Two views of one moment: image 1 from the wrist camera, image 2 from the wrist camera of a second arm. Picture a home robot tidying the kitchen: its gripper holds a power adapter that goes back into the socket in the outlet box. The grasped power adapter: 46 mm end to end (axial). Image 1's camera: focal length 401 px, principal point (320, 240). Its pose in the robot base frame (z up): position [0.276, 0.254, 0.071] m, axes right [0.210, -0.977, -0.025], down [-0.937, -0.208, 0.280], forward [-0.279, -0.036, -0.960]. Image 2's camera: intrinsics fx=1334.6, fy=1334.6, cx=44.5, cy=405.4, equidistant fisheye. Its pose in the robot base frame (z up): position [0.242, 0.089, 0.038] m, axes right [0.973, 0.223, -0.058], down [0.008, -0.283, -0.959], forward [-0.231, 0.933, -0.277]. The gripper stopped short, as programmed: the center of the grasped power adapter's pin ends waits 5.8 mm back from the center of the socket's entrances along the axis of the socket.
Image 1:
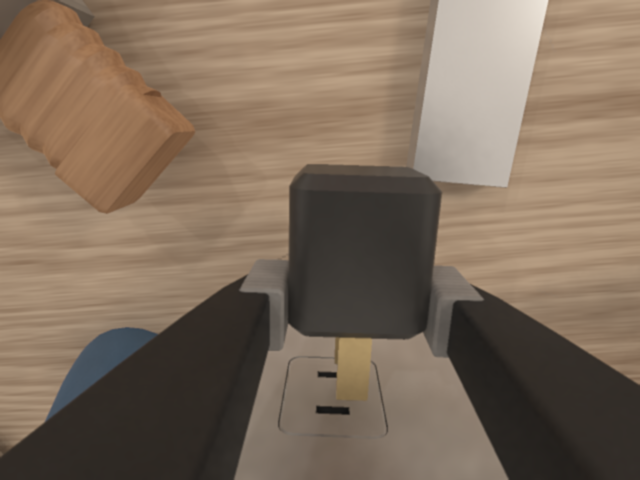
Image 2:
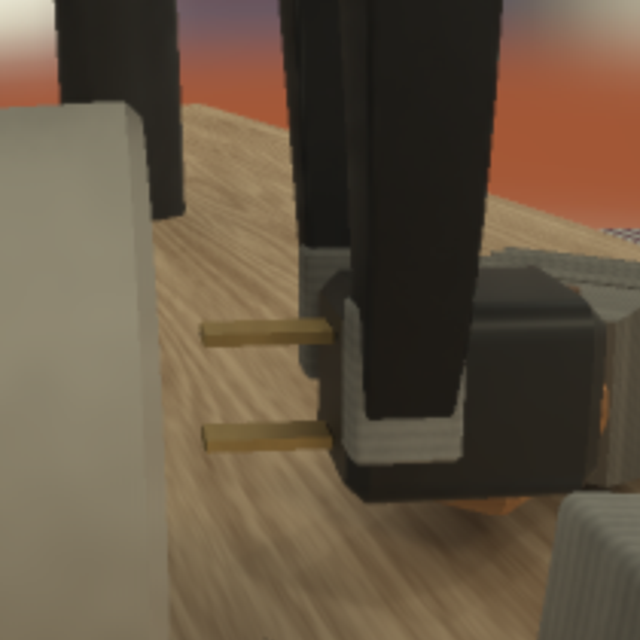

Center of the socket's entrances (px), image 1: (332, 391)
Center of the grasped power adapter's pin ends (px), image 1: (349, 380)
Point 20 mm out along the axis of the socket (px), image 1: (336, 312)
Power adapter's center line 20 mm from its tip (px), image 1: (354, 295)
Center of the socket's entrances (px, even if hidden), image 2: (152, 410)
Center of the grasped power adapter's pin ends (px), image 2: (201, 387)
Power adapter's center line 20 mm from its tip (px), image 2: (369, 381)
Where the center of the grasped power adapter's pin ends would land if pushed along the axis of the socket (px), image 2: (152, 389)
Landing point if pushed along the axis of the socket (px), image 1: (348, 402)
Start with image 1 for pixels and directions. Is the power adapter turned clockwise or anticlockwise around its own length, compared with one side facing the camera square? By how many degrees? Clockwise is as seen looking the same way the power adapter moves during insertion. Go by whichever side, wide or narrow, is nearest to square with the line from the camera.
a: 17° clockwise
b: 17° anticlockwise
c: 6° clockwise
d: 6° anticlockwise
d
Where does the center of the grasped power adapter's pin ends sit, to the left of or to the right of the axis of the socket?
Right
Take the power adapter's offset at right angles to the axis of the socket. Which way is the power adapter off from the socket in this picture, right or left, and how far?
Right, 4 mm
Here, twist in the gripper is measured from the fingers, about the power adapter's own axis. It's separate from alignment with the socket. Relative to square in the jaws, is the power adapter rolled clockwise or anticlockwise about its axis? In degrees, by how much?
Anticlockwise, 1°
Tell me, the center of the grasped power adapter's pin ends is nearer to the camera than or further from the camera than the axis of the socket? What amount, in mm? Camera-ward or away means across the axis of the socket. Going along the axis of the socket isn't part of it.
Nearer, 3 mm
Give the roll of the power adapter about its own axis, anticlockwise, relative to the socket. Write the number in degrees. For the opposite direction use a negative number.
1
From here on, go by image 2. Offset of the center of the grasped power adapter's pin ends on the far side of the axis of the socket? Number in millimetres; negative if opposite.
-4
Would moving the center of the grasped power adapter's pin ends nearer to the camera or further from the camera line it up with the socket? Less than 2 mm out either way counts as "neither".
Further
